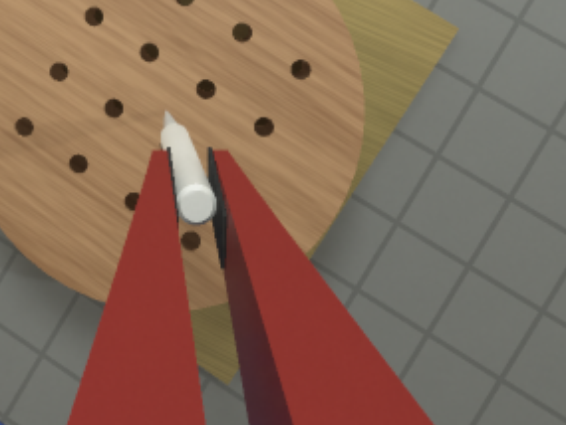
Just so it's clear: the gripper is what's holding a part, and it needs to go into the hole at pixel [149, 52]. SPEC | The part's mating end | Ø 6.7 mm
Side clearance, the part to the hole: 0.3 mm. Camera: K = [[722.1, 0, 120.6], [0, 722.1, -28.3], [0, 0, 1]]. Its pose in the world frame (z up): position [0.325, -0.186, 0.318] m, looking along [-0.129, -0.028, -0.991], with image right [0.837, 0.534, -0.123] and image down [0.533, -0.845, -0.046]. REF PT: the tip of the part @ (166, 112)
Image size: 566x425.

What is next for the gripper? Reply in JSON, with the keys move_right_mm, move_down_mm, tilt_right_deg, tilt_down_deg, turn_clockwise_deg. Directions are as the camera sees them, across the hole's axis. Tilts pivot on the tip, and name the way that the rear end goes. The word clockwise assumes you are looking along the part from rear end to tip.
{"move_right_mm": -6.3, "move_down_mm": -21.8, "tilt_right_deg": -7, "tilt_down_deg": -1, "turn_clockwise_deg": 0}
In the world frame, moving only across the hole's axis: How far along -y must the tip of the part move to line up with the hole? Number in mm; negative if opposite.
-15
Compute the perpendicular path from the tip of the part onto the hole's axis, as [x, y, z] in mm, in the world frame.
[-17.0, 15.0, 0.0]
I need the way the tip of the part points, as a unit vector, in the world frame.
[-0.11, -0.04, -0.99]
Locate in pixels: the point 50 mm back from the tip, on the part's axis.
(175, 141)
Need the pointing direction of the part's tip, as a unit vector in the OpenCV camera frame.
[0.01, 0.02, 1.00]
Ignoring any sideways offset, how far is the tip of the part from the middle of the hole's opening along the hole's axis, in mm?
Hard to tell from nearly end-on: roughly 0 to 18 mm. A side view would settle it.
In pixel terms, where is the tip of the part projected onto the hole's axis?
(149, 52)
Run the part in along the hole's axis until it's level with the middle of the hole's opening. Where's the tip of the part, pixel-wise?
(166, 112)
